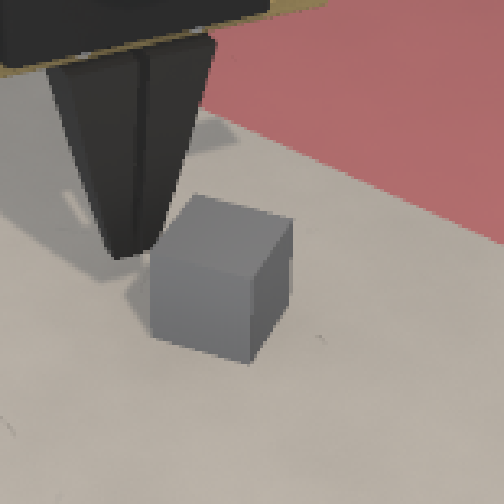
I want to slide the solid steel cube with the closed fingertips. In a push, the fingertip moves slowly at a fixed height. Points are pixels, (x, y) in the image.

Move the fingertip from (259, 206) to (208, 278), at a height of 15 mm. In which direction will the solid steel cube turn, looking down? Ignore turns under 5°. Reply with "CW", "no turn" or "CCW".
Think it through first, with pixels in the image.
In the image, it goes mostly down.
The center of mass is at (221, 278).
The push's line passes left of the center of mass.
Pushing down, left of the center of mass, turns it counterclockwise.
Answer: CCW
